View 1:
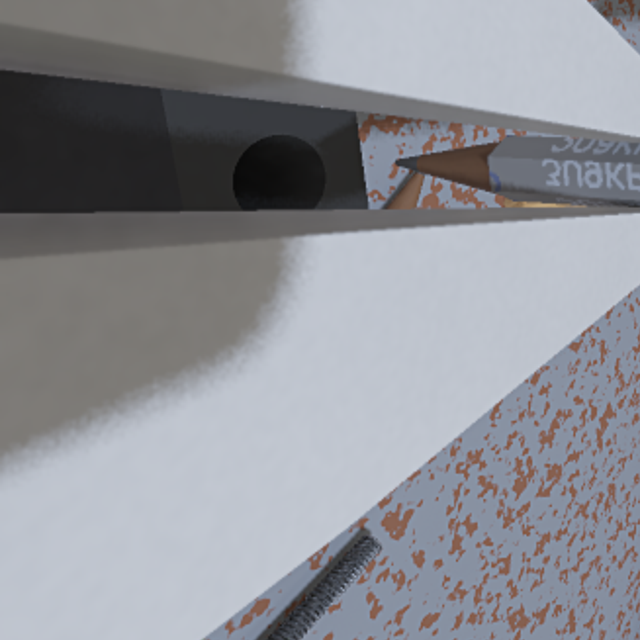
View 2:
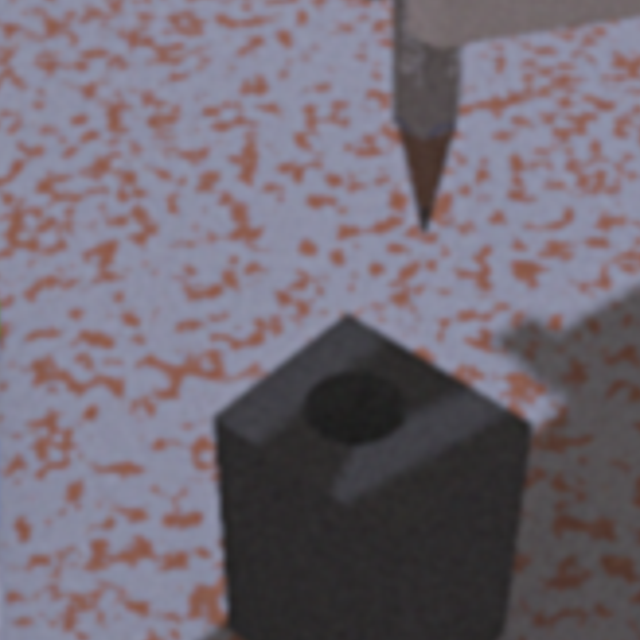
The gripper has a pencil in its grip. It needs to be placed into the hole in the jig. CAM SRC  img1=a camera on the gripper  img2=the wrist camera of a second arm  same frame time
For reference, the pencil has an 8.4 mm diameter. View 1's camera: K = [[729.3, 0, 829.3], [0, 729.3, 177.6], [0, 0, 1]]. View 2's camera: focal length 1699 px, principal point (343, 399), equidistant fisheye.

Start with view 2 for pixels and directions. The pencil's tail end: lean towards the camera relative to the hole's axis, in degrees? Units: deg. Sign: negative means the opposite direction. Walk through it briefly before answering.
If it were straight, the pencil would be seen about 50° from end-on
It's seen about 48° from end-on
Its tail end leans 50 - 48 = 2° nearer to the camera, so its leading end points further from the camera
Answer: 2
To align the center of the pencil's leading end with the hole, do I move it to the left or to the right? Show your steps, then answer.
Leading end at (424, 229), hole at (355, 407)
Gap along the axis ≈ 30.3 mm
Pushed straight in, it lands at (414, 402)
Its miss has a component of 59.4 px to the right
Scale that way ≈ 7.48 px/mm
Offset = 59.4 / 7.48 = 7.9 mm
Answer: Left
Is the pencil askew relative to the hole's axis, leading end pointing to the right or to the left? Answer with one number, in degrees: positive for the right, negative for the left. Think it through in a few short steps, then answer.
Leading end at (424, 229)
20 mm back along its center line: (427, 99)
If it were straight, that would be at (431, 96)
The difference has a component of 4.0 px to the left
At about 8.77 px/mm, that's 4.0 / 8.77 = 0.5 mm
Its tail end leans asin(0.5 / 20) = 1° that way, so its leading end points to the right
Answer: 1
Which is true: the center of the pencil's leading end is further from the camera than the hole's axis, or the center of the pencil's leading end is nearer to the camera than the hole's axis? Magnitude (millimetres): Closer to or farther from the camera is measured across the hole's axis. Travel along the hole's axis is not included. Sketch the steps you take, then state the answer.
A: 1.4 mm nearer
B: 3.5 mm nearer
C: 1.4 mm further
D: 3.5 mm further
View 2: leading end at (424, 229), hole at (355, 407)
View 1: leading end at (397, 162), hole at (281, 180)
Let g be the gap along the axis, d the offset away from view 2's camera, and s the offset to the right in view 2
s ≈ 7.9 mm
In view 2 it looks 21.9 mm out along the axis: 0.7 g + 0.72 d - 0.02 s = 21.9
In view 1 it looks 11.9 mm out along the axis: 0.59 g - 0.47 d - 0.66 s = 11.9
Solving: g = 30.1 mm, d = 1.4 mm
Answer: C
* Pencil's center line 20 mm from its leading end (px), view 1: (526, 169)
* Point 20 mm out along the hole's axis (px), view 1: (382, 188)
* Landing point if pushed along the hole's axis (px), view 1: (234, 151)
